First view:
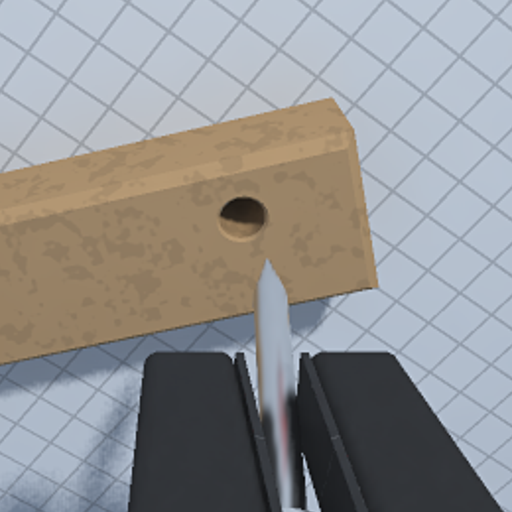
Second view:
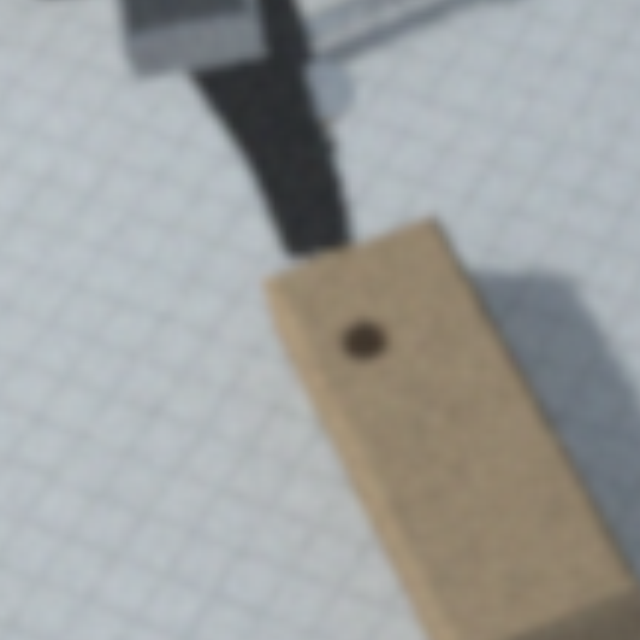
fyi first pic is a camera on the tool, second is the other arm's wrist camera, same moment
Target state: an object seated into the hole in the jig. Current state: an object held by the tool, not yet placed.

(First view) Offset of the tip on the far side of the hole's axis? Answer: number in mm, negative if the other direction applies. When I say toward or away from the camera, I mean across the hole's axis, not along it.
-4.9

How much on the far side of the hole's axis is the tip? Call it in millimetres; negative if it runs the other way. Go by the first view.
-4.9

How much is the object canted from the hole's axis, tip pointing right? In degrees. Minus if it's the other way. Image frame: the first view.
8.5

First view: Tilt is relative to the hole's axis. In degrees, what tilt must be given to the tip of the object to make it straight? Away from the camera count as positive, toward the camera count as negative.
+8.1°

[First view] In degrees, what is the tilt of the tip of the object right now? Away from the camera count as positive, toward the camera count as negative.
-8.1°
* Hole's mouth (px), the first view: (242, 219)
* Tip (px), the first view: (267, 260)
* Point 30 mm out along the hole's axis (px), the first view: (277, 343)
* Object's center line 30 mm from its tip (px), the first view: (282, 468)
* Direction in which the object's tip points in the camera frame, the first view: [0.10, -0.54, 0.84]
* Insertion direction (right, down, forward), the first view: [0.00, -0.38, 0.92]
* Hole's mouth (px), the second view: (366, 339)
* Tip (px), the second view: (309, 260)
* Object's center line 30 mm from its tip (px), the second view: (317, 129)
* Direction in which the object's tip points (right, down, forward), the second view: [-0.19, 0.47, 0.86]
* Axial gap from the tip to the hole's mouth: 20.0 mm
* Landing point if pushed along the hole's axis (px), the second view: (331, 345)
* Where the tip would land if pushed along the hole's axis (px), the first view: (245, 189)

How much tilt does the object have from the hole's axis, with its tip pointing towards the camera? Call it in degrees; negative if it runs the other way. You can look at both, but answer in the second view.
-6.4
